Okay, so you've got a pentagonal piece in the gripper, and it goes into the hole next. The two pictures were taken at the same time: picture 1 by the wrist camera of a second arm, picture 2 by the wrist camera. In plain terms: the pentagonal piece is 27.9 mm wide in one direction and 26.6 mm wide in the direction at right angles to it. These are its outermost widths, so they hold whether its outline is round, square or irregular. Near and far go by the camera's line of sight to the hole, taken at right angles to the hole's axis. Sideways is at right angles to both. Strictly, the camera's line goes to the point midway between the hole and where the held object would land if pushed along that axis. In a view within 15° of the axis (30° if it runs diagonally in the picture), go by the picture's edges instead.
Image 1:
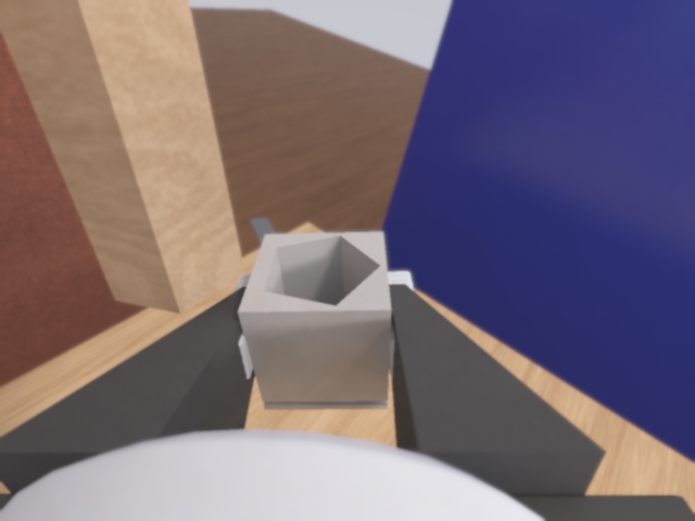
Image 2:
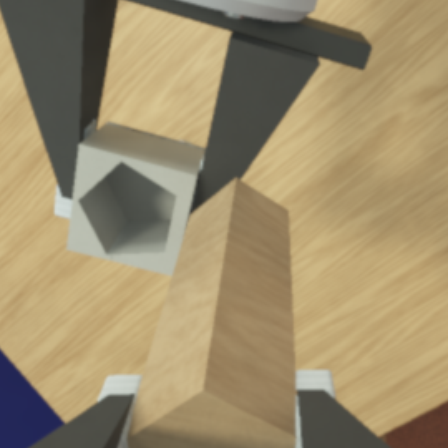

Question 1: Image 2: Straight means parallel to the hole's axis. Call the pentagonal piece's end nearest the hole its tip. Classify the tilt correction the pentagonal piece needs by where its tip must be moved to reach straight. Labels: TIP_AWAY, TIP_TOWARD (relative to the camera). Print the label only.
TIP_AWAY

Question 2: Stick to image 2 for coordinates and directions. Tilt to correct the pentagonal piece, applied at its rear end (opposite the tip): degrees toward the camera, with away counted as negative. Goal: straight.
5°

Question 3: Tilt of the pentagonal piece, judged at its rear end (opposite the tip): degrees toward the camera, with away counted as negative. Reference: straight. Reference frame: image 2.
-5°

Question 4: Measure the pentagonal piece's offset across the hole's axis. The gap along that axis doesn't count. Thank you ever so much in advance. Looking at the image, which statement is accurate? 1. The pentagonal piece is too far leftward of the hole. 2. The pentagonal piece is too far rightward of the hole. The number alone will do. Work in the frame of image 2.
2

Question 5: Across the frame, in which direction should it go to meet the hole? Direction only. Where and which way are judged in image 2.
left
